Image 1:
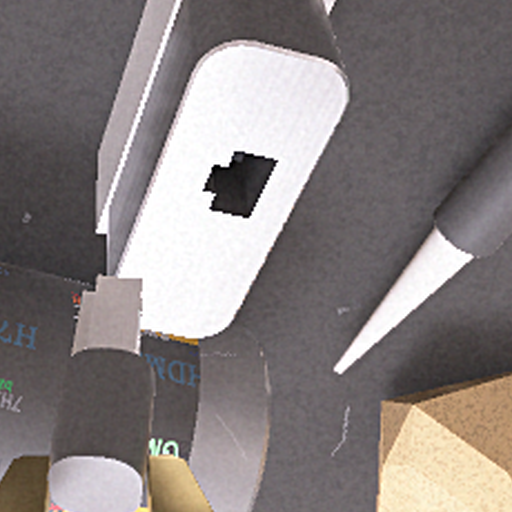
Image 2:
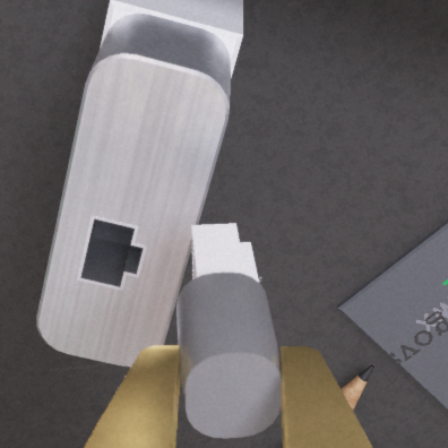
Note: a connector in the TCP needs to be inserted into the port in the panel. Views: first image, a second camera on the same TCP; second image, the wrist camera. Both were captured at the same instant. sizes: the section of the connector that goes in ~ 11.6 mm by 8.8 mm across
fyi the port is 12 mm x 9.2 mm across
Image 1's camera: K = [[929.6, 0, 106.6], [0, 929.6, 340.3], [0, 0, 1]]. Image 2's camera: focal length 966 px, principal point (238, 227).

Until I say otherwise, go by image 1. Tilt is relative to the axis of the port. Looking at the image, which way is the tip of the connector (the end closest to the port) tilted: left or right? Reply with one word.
right
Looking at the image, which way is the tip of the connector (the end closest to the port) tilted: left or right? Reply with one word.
right
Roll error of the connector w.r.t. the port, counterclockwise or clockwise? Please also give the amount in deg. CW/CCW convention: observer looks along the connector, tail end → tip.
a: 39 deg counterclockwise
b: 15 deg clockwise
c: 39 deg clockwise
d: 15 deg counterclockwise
d
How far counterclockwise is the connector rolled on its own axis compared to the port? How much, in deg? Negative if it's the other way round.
15
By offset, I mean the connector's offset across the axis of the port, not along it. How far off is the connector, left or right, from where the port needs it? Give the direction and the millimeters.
19.7 mm left
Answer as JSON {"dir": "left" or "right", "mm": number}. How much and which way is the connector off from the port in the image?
{"dir": "left", "mm": 19.7}
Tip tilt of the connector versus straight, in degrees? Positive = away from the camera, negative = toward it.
+2°
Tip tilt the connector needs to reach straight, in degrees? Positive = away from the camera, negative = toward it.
-2°
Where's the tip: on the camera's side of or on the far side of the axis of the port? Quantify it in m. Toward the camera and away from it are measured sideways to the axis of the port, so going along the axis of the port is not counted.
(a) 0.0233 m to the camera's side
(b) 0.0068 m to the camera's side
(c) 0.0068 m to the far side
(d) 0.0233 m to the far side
c
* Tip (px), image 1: (120, 304)
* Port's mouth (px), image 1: (242, 185)
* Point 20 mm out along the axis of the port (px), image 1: (255, 275)
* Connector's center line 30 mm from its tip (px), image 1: (97, 468)
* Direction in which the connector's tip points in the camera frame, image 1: [0.10, -0.72, 0.69]
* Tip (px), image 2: (214, 257)
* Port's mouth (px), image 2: (107, 253)
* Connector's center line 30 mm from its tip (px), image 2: (231, 380)
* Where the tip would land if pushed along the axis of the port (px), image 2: (216, 206)
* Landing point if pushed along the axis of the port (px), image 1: (119, 229)
